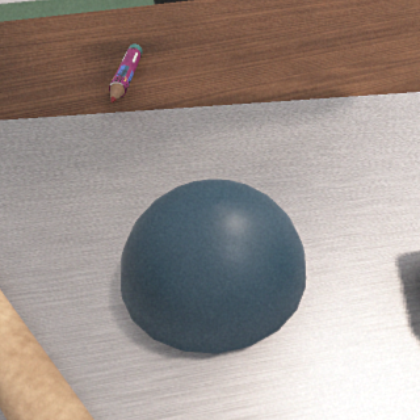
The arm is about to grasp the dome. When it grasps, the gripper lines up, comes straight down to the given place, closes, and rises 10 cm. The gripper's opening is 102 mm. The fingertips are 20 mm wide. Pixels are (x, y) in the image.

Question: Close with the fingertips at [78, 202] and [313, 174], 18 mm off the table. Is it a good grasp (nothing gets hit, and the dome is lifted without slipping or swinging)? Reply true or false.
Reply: false
